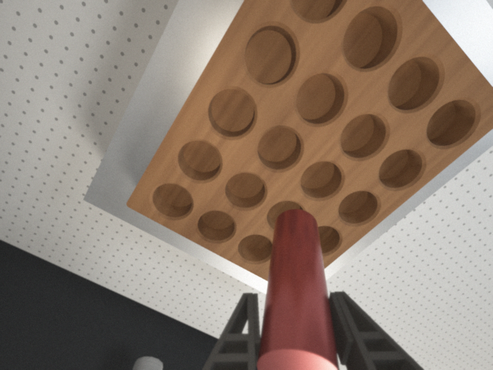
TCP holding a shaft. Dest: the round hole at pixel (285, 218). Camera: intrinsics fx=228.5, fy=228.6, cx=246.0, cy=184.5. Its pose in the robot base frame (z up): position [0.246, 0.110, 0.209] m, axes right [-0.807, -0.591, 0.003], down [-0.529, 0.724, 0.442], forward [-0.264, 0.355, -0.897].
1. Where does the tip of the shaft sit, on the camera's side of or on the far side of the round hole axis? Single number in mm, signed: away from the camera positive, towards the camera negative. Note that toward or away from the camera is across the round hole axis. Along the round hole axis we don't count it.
-13
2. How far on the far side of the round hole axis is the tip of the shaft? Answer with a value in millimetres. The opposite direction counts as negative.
-13
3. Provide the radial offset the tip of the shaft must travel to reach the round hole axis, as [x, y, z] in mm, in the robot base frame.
[-7.8, 11.3, 0.0]
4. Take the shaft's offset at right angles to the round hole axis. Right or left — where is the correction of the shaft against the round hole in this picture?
Left
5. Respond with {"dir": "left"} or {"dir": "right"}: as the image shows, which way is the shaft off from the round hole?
{"dir": "right"}
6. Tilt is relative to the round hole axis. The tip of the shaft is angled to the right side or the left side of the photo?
It is angled to the right side.
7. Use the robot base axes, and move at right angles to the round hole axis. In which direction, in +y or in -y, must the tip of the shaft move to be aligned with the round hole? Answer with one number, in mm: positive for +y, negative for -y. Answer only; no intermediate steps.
11
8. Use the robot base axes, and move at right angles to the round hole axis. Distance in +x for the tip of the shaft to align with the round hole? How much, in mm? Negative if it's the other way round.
-8
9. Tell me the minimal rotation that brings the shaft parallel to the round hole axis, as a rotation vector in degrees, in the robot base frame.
[7, -8, 0]
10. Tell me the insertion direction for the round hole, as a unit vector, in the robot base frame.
[0.00, 0.00, -1.00]
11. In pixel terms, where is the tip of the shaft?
[295, 226]
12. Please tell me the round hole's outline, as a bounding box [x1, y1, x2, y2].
[267, 202, 304, 233]
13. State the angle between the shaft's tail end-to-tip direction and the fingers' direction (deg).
11°
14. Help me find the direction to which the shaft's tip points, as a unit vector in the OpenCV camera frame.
[0.18, -0.45, 0.88]
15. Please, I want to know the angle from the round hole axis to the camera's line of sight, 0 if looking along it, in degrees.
36°
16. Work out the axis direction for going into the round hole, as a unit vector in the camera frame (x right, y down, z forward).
[0.00, -0.44, 0.90]
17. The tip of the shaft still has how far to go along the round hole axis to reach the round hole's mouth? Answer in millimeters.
29 mm
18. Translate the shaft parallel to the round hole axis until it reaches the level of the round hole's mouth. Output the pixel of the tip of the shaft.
[287, 202]
